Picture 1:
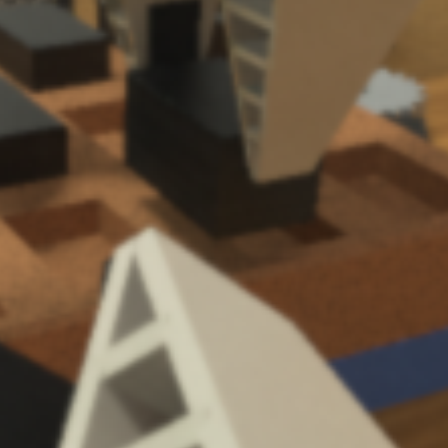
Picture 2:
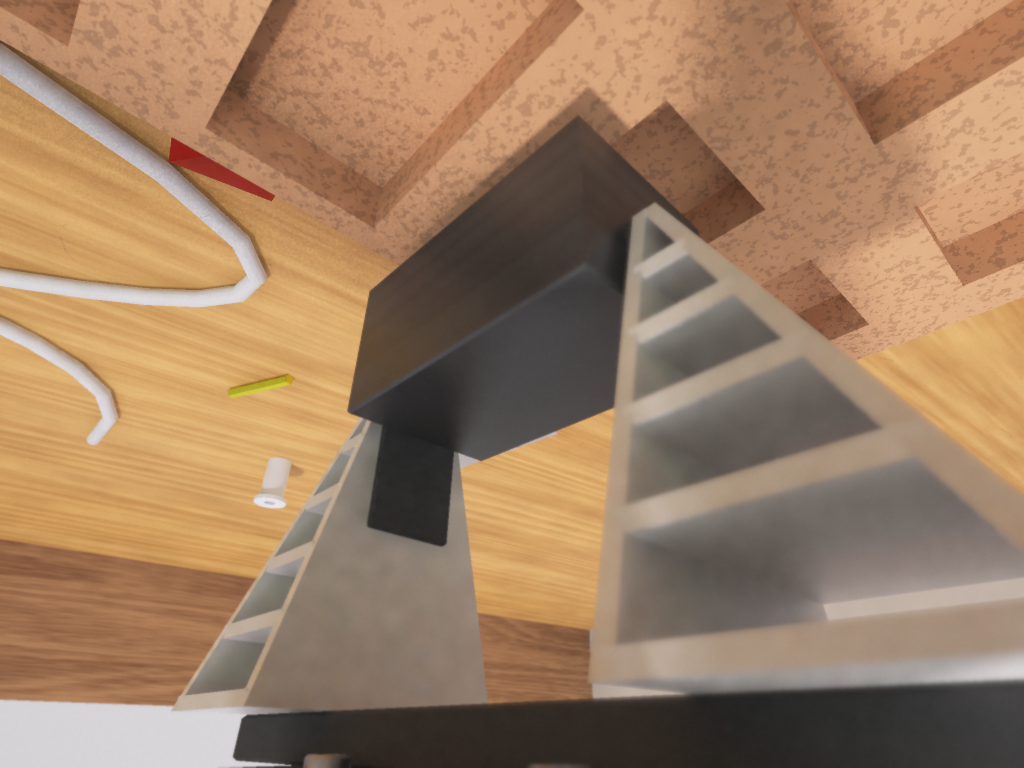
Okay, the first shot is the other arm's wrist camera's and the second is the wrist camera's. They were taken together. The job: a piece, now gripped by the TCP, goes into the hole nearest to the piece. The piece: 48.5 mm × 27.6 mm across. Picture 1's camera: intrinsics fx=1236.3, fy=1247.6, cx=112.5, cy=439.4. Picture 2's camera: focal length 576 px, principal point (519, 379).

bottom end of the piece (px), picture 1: (214, 192)
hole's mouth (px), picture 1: (248, 209)
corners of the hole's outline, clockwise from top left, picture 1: (155, 186), (245, 167), (349, 235), (252, 258)
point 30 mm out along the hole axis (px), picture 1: (255, 95)
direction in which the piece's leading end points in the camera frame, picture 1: [-0.02, 0.82, 0.57]
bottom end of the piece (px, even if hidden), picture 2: (521, 260)
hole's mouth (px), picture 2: (597, 244)
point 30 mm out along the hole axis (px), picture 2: (608, 386)
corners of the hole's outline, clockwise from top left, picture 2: (451, 274), (666, 100), (765, 209), (554, 334)
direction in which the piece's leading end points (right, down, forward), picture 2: [0.02, -0.86, 0.50]
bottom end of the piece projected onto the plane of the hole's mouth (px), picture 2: (522, 220)
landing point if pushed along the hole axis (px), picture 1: (213, 227)
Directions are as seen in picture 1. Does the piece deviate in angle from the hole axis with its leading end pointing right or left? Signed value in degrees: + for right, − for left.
-2
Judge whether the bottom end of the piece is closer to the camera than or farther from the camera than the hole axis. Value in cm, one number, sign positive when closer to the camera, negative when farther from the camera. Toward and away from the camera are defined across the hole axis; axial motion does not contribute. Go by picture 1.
1.18
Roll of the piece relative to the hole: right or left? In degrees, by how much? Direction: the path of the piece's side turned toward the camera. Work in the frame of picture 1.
1 degree left
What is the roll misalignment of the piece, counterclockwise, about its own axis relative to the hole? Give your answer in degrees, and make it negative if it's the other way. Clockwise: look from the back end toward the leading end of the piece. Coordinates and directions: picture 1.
-1
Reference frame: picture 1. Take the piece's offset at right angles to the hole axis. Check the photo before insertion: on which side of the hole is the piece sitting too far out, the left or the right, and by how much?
The left, 8.8 mm
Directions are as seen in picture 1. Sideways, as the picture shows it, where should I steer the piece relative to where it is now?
Further right
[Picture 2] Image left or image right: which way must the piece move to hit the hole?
Image right
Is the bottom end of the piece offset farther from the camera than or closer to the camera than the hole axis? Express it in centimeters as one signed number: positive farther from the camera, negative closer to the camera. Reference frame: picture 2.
-0.66
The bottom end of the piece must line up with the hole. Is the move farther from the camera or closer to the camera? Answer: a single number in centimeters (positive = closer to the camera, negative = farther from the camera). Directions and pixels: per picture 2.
-0.66
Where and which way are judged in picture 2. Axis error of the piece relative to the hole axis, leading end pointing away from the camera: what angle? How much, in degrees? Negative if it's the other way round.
-2
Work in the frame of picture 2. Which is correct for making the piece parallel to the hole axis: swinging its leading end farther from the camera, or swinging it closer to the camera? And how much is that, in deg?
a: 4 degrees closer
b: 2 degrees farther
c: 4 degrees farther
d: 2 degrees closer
b
